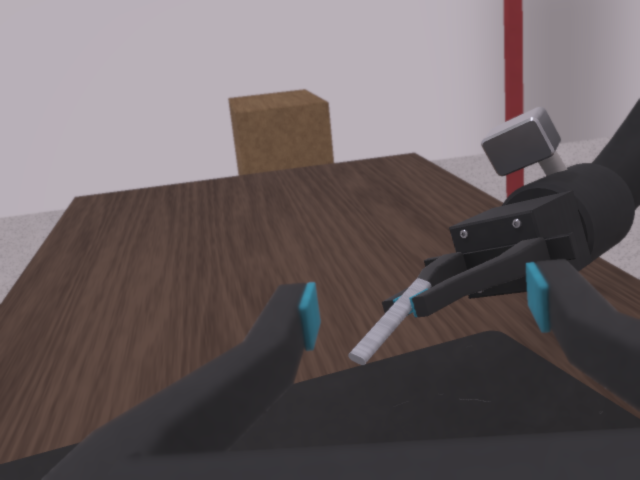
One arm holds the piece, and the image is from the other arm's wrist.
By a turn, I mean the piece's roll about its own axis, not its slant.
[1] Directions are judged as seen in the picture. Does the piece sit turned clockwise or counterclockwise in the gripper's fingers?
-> clockwise
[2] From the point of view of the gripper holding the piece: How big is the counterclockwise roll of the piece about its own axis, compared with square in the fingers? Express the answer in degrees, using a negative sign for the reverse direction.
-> 30.4
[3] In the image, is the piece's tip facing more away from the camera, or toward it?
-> toward
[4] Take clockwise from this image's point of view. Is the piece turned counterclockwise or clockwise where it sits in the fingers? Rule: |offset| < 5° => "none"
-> clockwise
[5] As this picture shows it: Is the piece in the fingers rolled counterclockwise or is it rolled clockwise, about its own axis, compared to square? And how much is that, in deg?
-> clockwise, 30.4°
